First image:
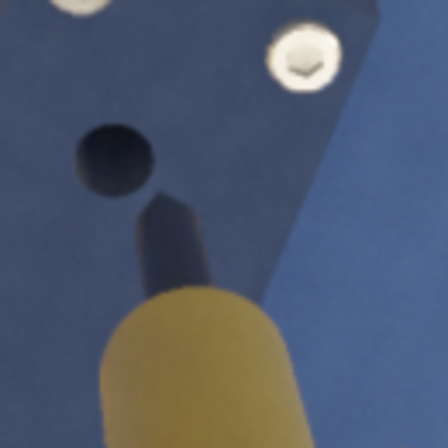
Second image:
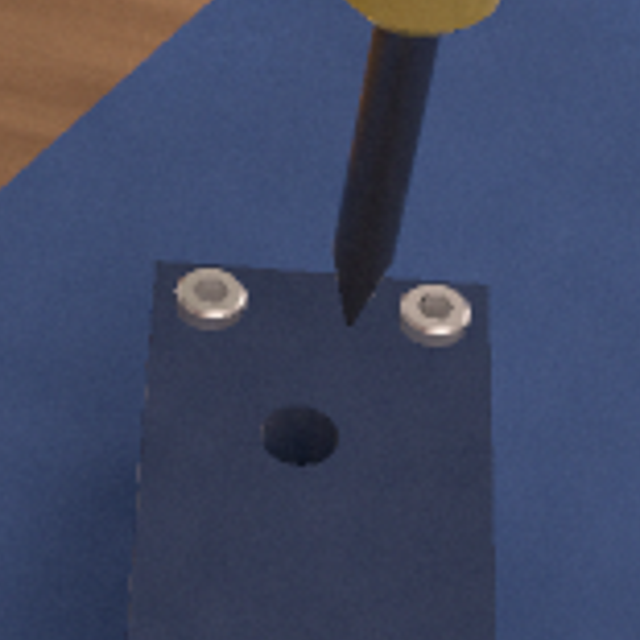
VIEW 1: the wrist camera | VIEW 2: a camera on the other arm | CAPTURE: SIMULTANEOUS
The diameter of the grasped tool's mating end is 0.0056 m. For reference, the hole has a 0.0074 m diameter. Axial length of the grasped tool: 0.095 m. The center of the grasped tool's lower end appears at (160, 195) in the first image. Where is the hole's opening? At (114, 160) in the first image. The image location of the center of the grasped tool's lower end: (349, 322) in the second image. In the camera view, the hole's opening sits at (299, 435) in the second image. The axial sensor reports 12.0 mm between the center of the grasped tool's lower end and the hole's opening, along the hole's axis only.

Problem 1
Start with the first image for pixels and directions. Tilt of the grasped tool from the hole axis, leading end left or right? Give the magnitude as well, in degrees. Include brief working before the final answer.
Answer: Leading end at (160, 195)
30 mm back along its center line: (187, 336)
If it were straight, that would be at (162, 360)
The difference has a component of 25.1 px right
At about 13.29 px/mm, that's 25.1 / 13.29 = 1.9 mm
Its tail end leans asin(1.9 / 30) = 4° that way, so its leading end points left
Answer: 4° left
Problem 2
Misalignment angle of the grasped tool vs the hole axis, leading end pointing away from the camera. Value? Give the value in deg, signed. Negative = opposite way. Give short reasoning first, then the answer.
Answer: If it were straight, the grasped tool would be seen about 24° from end-on
It's seen about 21° from end-on
Its tail end leans 24 - 21 = 3° closer to the camera, so its leading end points farther from the camera
Answer: 3
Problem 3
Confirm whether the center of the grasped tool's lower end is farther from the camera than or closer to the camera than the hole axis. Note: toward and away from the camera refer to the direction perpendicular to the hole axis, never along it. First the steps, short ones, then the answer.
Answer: The first image: leading end at (160, 195), hole at (114, 160)
The second image: leading end at (349, 322), hole at (299, 435)
Let g be the gap along the axis, d the offset away from the first image's camera, and s the offset to the right in the first image
s ≈ 4.2 mm
In the first image it looks 2.9 mm out along the axis: 0.4 g + 0.92 d - 0.02 s = 2.9
In the second image it looks 10.7 mm out along the axis: 0.67 g - 0.68 d + 0.31 s = 10.7
Solving: g = 12.0 mm, d = -2.0 mm
Answer: closer
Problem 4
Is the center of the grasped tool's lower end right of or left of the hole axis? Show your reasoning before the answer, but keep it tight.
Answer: Leading end at (160, 195), hole at (114, 160)
Gap along the axis ≈ 12.0 mm
Pushed straight in, it lands at (160, 141)
Its miss has a component of 45.9 px right
Scale that way ≈ 10.88 px/mm
Offset = 45.9 / 10.88 = 4.2 mm
Answer: right
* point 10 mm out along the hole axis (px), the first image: (112, 206)
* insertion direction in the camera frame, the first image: [-0.04, -0.28, 0.96]
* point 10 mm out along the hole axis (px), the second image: (309, 361)
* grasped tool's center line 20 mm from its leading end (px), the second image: (384, 147)
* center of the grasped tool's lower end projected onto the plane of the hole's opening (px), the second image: (335, 412)
